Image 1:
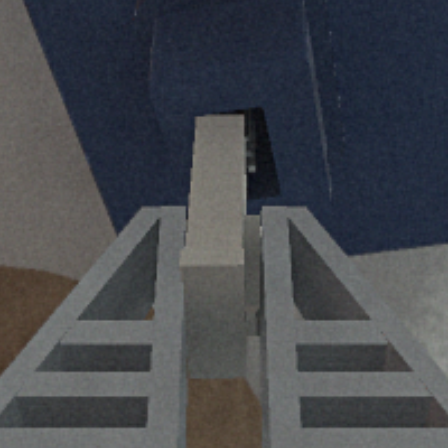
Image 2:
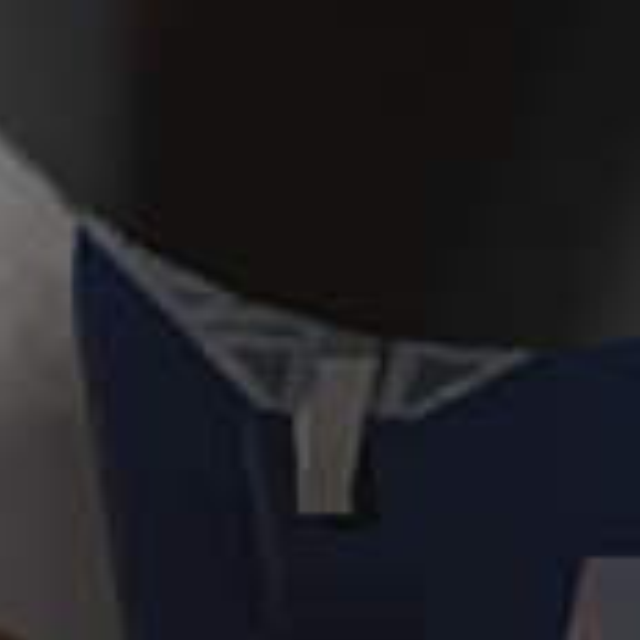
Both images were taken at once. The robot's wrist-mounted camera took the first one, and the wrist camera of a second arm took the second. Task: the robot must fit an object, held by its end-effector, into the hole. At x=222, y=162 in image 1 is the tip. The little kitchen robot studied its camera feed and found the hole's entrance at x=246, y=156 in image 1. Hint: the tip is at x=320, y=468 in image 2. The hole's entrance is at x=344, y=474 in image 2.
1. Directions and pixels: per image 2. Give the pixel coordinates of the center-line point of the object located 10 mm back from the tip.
x=330, y=400

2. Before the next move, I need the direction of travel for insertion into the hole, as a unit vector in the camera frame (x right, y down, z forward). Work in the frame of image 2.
[-0.01, 0.37, 0.93]

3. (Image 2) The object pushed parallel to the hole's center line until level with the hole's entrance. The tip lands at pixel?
x=319, y=472

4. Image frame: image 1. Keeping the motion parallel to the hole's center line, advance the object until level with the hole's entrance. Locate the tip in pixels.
x=222, y=156

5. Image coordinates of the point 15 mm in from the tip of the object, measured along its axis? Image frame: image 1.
x=218, y=258

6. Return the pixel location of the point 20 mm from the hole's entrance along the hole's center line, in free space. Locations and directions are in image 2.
x=371, y=360

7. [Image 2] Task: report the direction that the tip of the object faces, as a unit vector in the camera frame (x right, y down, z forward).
[0.00, 0.49, 0.87]

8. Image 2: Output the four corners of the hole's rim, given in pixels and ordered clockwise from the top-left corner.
x=306, y=423, x=361, y=417, x=382, y=525, x=327, y=531

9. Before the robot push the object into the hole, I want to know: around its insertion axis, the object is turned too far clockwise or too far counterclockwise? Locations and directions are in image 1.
Too far clockwise

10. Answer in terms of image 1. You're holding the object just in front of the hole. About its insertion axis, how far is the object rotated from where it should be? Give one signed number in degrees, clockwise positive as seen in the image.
+9°

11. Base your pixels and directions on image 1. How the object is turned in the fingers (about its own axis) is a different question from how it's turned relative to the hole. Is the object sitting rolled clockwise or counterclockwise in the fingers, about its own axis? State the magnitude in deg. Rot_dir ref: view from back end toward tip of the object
2° counterclockwise

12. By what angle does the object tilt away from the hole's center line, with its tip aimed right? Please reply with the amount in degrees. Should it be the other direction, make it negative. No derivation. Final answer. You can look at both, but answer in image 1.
1

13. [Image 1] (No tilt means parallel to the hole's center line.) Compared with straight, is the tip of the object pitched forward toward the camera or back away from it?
The tip is pitched back away from the camera.

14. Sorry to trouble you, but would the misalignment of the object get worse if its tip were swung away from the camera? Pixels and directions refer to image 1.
Yes

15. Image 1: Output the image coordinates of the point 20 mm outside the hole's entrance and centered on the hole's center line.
x=248, y=310
